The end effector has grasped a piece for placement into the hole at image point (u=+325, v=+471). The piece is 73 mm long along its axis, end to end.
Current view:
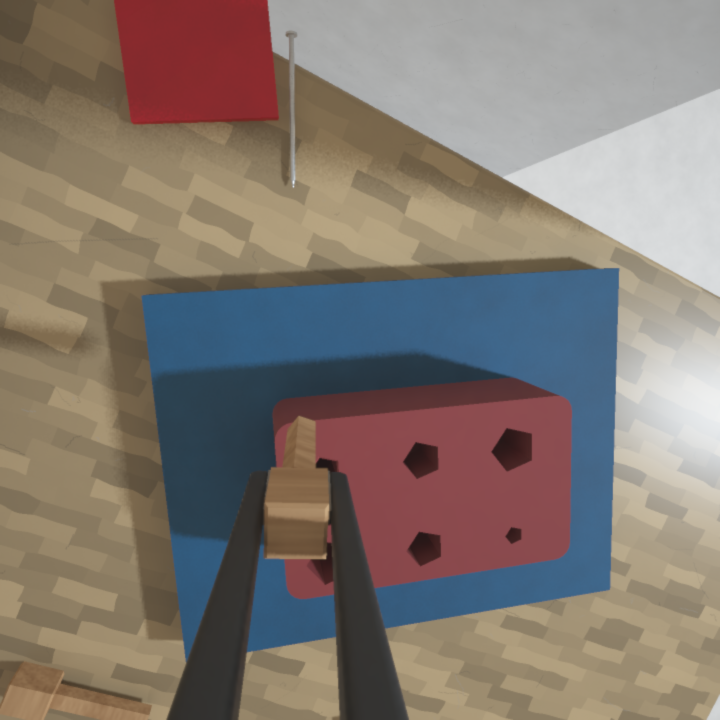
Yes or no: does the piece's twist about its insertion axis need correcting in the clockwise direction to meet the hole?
No
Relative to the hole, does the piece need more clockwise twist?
No.
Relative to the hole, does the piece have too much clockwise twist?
Yes.
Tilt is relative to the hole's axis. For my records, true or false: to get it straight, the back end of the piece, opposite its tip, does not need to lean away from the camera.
True
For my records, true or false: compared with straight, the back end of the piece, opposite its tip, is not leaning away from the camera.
False
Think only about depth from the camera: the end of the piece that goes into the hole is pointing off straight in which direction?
Toward the camera
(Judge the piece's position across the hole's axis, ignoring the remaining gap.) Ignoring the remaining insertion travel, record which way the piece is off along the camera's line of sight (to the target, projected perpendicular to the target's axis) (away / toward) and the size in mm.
Toward, 26.4 mm
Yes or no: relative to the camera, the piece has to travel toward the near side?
No
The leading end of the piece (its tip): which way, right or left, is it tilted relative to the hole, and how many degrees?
Right, 7°
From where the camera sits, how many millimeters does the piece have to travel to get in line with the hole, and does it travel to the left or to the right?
3.8 mm, to the right
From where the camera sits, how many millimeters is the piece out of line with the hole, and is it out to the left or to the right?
3.8 mm, to the left
